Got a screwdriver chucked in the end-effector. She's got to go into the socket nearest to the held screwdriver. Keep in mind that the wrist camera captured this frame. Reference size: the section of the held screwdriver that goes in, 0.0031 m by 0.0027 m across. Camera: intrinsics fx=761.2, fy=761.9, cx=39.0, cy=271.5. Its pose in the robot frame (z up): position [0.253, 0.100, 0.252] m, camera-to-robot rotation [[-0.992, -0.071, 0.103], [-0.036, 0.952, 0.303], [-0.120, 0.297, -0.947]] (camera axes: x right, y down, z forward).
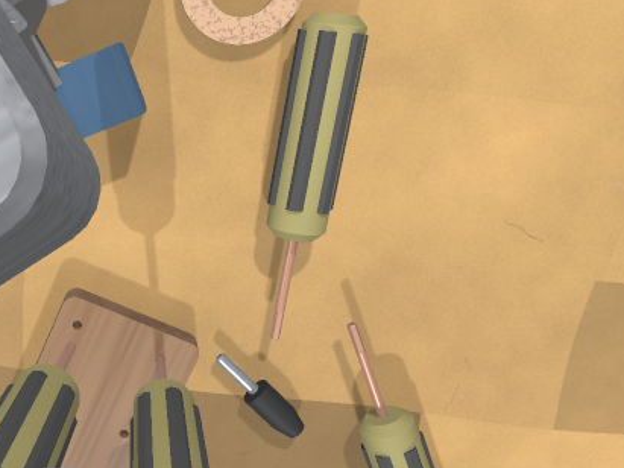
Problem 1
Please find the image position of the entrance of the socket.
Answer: [77, 325]
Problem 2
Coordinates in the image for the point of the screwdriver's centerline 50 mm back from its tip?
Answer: [36, 415]
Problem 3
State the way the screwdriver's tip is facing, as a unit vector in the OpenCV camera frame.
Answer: [0.21, -0.26, 0.94]
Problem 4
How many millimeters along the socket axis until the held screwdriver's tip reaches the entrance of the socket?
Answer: 22.8 mm
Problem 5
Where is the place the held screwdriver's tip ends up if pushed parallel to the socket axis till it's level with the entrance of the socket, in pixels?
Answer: [76, 319]
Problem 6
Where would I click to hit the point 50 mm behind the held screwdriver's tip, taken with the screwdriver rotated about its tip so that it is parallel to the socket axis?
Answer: [55, 423]
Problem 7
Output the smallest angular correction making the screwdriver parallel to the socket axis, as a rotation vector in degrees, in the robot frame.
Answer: [-2, -6, 0]
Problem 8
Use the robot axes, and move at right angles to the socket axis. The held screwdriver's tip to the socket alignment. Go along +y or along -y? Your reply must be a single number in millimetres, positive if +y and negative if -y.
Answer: 2.1
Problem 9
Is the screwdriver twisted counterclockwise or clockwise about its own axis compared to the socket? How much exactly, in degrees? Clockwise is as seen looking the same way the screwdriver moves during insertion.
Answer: Can't tell exactly from this view: somewhere between 6 degrees clockwise and 36 degrees counterclockwise. A closer look or another angle would help.
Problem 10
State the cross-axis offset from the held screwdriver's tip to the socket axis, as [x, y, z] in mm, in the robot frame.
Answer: [-0.3, 2.1, 0.0]
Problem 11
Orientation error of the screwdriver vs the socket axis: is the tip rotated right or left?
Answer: right
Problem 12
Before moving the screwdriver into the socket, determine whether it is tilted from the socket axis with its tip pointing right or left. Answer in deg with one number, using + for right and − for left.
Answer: 6
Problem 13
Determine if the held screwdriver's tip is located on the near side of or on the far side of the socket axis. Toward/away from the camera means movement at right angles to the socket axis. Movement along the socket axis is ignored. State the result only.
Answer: near side
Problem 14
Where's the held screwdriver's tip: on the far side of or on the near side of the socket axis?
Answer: near side
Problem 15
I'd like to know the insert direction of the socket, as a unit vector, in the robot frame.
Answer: [0.00, 0.00, -1.00]
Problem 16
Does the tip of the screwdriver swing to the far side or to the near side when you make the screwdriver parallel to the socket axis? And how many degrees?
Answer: near side, 1 degree
